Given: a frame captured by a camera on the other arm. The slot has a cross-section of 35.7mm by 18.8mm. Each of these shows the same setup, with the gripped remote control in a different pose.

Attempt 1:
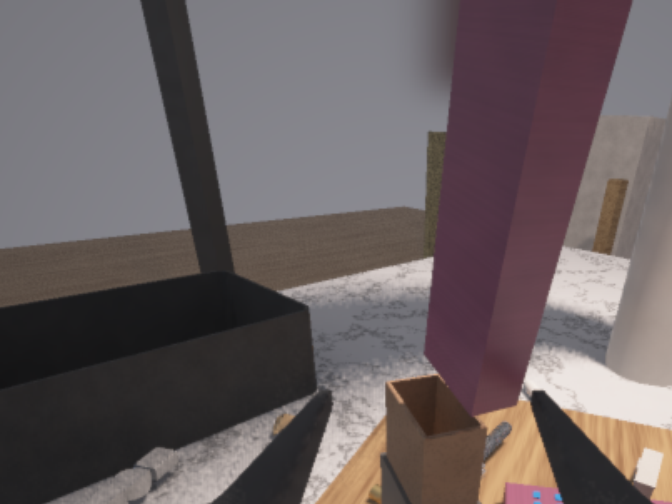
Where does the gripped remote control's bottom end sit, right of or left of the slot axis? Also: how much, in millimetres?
10.7 mm right
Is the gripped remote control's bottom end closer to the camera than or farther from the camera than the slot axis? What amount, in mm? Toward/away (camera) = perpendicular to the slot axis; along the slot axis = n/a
7.9 mm closer
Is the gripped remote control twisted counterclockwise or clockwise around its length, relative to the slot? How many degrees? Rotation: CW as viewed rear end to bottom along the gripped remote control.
3° counterclockwise
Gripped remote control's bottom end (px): [467, 378]
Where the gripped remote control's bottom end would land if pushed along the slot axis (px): [463, 417]

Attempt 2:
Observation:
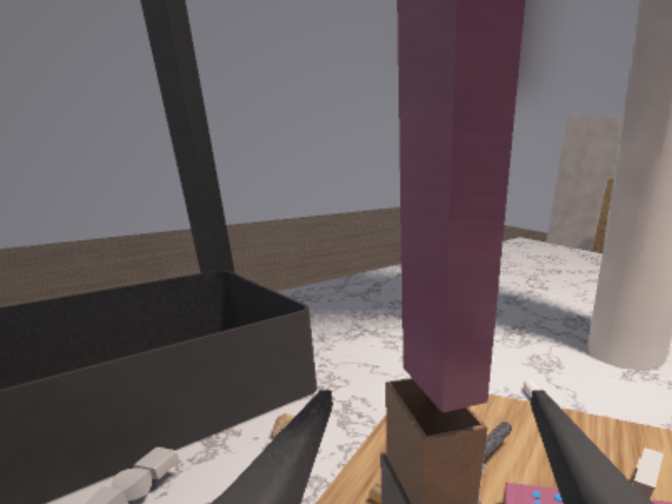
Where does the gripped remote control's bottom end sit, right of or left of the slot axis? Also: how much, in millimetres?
2.9 mm right
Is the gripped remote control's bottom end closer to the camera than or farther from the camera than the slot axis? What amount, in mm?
2.4 mm closer
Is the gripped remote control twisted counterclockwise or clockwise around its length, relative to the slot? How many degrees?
2° counterclockwise
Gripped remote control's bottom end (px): [442, 384]
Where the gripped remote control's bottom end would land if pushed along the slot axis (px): [441, 406]
